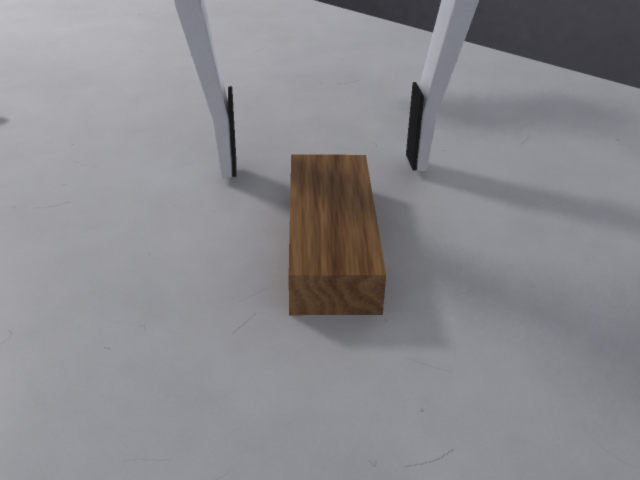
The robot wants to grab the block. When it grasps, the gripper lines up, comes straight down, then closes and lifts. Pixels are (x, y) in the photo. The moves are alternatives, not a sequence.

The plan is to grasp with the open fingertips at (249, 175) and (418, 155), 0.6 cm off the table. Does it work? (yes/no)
no

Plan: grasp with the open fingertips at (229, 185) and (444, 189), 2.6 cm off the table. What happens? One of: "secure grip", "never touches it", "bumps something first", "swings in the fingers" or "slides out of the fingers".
never touches it

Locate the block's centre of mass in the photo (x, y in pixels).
(331, 225)

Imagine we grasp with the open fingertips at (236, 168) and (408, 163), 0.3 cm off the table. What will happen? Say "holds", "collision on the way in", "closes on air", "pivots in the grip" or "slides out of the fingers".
closes on air

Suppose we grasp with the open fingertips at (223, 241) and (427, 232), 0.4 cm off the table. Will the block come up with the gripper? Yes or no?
Yes

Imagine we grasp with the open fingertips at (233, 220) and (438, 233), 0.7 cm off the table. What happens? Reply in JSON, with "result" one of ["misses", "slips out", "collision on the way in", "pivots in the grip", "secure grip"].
{"result": "secure grip"}

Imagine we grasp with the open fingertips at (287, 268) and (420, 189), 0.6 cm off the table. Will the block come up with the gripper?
No

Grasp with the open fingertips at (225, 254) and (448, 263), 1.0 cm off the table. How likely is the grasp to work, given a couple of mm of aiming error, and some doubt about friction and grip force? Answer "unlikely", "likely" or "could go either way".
likely

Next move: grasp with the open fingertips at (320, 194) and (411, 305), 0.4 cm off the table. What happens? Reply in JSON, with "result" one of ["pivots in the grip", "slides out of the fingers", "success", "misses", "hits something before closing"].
{"result": "hits something before closing"}

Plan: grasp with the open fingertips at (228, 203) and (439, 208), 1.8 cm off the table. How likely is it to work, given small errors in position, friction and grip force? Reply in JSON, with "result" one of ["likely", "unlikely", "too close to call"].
{"result": "too close to call"}
